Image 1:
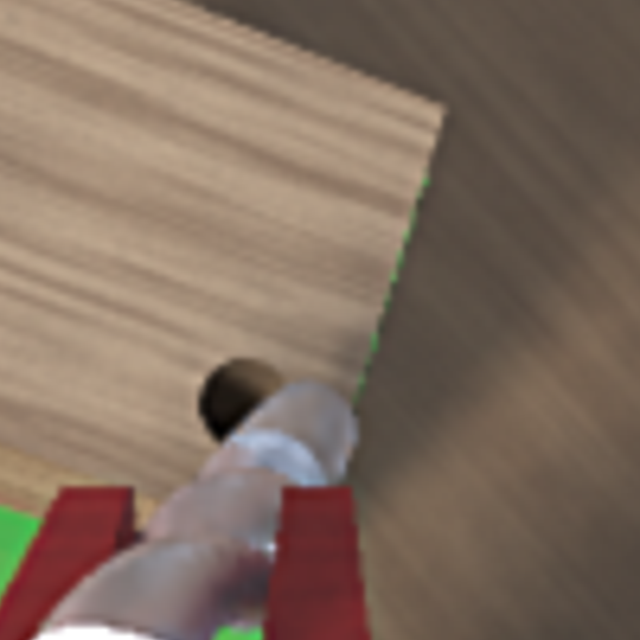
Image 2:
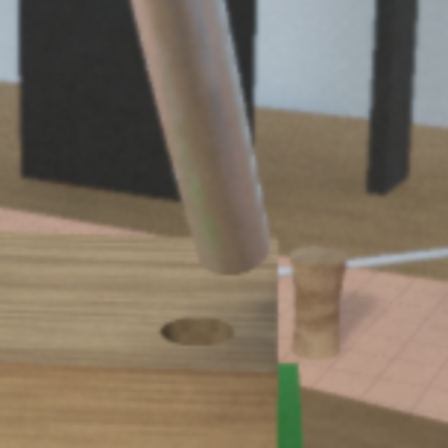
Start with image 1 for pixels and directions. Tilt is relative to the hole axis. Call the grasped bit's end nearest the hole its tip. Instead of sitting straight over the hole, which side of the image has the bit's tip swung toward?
Right
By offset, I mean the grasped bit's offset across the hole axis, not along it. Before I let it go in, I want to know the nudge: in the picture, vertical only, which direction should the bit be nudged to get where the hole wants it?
Up
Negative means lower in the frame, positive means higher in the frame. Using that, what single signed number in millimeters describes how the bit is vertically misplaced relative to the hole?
-5 mm
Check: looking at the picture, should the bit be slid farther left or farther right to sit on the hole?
Farther left
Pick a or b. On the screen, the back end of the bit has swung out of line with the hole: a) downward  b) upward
a
